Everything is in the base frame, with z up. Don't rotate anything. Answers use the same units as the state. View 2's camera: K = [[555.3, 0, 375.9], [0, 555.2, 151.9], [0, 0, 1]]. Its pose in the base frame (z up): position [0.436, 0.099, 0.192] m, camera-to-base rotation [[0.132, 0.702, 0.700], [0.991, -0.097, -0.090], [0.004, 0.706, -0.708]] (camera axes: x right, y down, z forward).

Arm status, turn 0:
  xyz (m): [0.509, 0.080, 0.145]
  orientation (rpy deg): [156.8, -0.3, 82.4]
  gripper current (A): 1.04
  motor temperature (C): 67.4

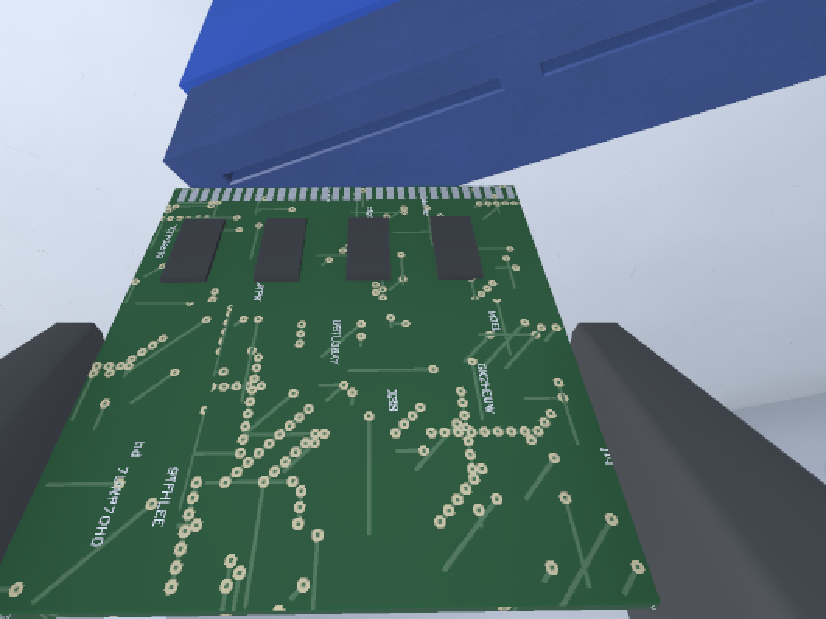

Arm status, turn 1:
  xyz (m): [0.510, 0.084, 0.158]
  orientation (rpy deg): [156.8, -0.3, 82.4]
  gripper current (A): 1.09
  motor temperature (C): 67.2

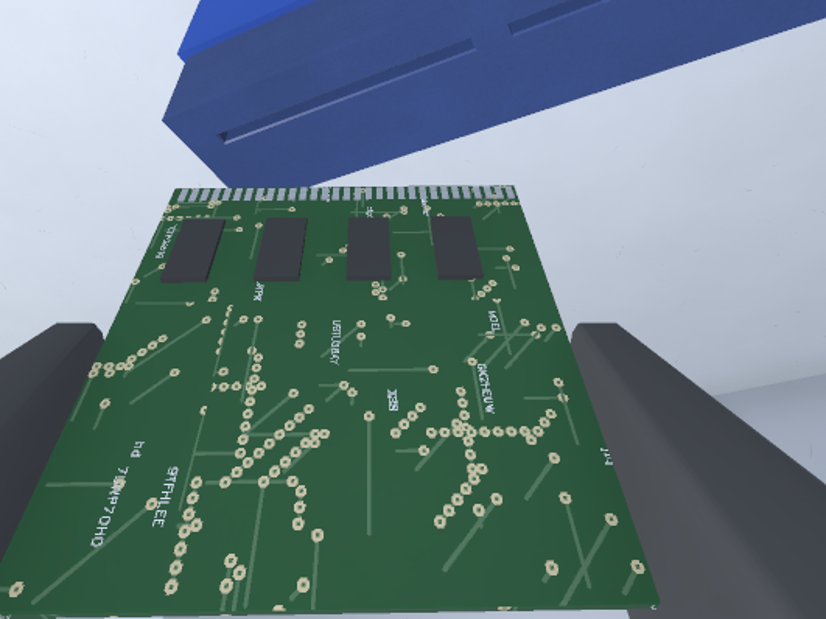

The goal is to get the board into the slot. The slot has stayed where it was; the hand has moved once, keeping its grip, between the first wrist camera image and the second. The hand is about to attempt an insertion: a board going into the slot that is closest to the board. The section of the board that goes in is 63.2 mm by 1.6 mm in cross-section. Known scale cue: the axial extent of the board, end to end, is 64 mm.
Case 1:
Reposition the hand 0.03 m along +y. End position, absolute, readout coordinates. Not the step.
[0.510, 0.114, 0.158]
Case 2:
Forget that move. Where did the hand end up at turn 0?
[0.509, 0.080, 0.145]
